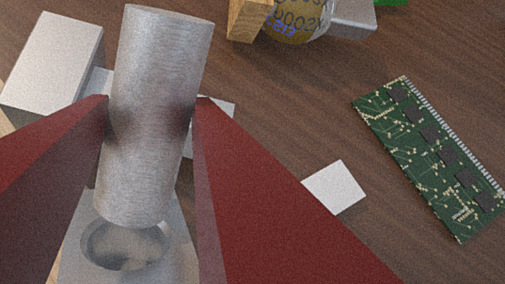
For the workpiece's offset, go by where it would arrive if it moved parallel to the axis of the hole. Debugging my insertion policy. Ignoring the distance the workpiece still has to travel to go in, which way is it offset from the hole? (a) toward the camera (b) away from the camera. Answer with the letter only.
b
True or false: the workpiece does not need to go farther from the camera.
True
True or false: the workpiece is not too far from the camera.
False
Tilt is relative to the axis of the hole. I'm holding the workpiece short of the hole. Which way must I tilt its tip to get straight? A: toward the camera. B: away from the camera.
A
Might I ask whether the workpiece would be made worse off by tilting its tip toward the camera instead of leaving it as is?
No
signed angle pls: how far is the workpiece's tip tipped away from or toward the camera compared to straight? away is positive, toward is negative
+2°
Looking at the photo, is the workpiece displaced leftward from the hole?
No
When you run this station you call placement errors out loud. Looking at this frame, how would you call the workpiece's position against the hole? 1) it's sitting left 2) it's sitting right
2
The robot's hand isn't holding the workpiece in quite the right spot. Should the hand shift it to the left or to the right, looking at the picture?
It should shift it to the left.
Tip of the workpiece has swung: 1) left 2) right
1
